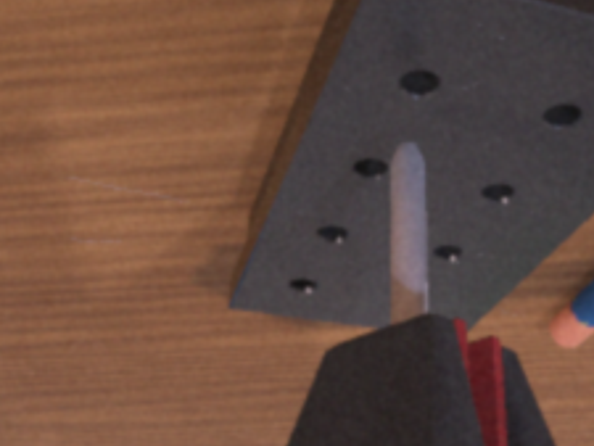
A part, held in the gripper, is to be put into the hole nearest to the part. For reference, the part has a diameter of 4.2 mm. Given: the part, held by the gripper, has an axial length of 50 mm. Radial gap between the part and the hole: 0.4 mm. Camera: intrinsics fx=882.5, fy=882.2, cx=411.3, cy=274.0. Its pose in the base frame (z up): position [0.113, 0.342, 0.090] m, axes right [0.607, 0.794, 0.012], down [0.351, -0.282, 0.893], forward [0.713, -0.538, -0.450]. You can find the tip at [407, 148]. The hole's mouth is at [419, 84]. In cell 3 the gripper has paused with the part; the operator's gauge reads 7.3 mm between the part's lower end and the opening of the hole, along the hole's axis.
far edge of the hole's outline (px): [419, 96]
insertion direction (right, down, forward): [-0.01, -0.89, 0.45]
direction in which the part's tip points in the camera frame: [-0.01, -0.87, 0.49]
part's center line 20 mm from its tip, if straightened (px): [409, 293]
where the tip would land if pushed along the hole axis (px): [407, 101]
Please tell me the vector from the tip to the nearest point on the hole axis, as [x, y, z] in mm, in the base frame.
[-1.6, 3.3, 0.0]
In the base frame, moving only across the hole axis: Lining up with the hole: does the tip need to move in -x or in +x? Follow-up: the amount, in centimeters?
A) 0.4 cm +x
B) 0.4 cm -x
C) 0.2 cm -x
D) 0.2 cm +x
C
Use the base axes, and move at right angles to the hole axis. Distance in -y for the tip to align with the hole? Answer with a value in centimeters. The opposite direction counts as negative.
-0.3
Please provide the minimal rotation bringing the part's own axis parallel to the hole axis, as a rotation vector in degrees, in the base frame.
[1, 2, 0]
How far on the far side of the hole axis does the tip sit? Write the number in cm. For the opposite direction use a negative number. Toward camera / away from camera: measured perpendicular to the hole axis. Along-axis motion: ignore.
0.3
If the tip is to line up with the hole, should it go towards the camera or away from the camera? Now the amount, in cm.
towards, 0.3 cm
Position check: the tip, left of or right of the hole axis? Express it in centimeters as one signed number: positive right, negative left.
-0.2
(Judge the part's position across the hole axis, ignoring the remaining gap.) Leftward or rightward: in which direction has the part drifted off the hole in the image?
Leftward
